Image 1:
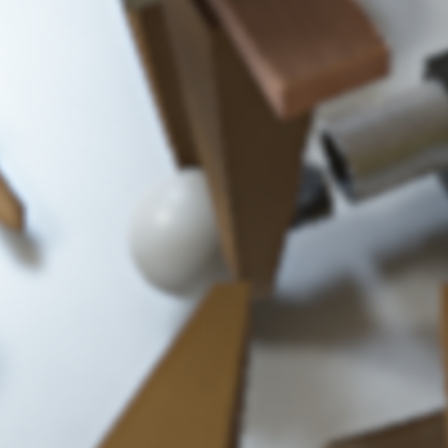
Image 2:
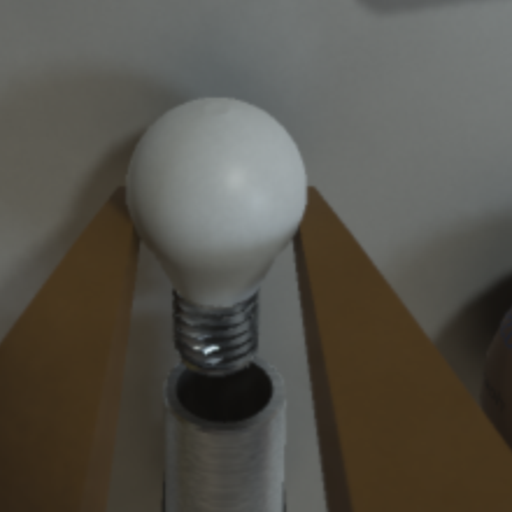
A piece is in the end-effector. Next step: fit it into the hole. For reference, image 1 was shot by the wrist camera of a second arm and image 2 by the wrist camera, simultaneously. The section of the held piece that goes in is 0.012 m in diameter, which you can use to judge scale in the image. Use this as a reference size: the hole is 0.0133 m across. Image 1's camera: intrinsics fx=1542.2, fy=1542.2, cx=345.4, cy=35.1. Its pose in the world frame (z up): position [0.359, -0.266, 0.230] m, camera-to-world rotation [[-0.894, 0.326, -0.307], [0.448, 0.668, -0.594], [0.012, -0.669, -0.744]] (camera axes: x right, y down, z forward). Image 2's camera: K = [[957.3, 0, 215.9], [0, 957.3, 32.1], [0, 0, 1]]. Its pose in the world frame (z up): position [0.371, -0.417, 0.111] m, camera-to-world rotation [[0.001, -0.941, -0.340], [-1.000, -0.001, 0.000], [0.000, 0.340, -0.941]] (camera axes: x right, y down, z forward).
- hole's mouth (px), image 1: (336, 164)
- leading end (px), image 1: (323, 189)
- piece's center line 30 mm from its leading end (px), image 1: (170, 242)
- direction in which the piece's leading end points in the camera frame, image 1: [0.89, -0.28, 0.35]
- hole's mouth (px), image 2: (224, 387)
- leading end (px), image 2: (216, 347)
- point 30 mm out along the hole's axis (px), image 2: (225, 192)
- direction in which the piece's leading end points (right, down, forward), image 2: [0.00, 0.92, 0.40]
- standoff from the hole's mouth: 3.2 mm
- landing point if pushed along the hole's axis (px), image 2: (216, 366)
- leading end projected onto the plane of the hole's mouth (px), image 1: (338, 182)
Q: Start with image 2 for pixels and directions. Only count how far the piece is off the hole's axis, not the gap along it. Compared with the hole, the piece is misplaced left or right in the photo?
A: Left
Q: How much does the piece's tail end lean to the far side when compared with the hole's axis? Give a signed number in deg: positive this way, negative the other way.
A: -4
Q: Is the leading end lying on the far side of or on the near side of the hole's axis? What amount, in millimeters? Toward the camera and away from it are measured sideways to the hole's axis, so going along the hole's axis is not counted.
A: far side, 4.2 mm
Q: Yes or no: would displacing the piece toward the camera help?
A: Yes
